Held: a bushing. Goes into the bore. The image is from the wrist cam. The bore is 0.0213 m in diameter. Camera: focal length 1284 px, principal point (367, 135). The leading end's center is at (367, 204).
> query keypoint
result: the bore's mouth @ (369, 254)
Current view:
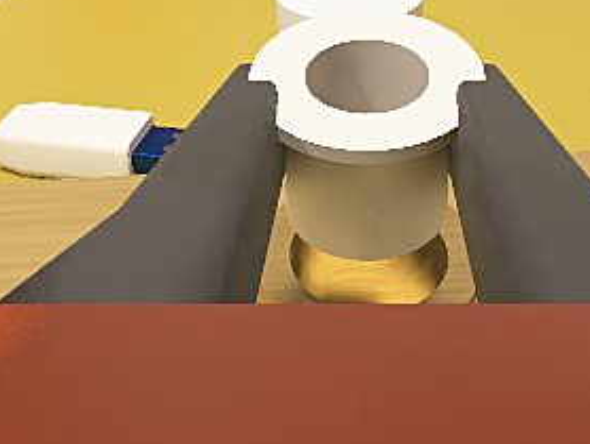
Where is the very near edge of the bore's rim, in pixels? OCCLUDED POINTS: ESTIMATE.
(365, 312)
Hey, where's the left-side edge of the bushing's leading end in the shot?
(287, 202)
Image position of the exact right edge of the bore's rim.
(448, 258)
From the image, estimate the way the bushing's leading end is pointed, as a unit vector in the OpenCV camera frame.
[0.00, 0.78, 0.63]
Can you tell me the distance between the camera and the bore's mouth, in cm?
17.2 cm
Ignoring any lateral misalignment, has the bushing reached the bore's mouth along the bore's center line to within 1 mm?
no
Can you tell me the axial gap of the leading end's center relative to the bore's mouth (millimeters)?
10 mm
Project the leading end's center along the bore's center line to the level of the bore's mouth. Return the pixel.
(364, 257)
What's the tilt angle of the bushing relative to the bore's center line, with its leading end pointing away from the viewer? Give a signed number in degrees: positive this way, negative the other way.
0
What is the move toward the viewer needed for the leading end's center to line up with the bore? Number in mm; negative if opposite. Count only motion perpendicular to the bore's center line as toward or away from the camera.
-1
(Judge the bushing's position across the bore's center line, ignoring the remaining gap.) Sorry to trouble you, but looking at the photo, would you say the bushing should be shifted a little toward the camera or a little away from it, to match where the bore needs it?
away
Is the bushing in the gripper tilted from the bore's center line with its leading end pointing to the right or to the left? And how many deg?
right, 2°
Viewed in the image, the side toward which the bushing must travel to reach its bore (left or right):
Right
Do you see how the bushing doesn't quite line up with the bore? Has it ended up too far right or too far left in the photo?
It's ended up too far left.
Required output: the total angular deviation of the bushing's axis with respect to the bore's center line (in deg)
2°
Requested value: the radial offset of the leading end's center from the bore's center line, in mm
1 mm
